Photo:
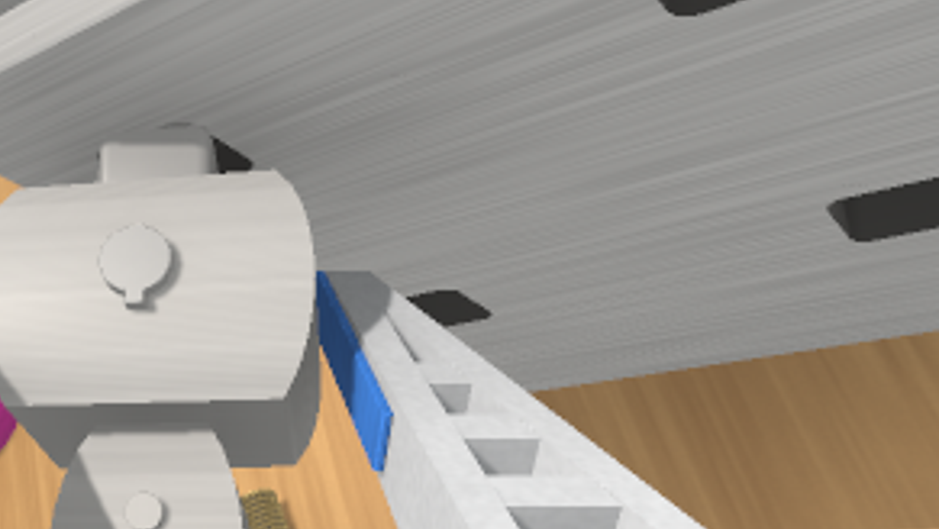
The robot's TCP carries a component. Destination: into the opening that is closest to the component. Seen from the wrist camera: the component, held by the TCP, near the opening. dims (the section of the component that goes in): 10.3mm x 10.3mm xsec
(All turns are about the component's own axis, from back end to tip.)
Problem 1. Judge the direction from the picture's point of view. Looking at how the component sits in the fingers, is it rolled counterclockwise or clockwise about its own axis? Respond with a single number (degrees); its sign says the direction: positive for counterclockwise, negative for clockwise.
13

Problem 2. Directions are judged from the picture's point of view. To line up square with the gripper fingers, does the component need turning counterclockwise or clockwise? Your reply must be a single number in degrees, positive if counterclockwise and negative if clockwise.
-13

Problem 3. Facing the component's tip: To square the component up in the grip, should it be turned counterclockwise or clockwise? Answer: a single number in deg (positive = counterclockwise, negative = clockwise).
13

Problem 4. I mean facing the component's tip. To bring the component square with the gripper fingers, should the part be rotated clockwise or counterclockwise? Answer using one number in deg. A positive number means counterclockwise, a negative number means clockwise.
13

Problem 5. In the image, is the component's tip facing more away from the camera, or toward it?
away
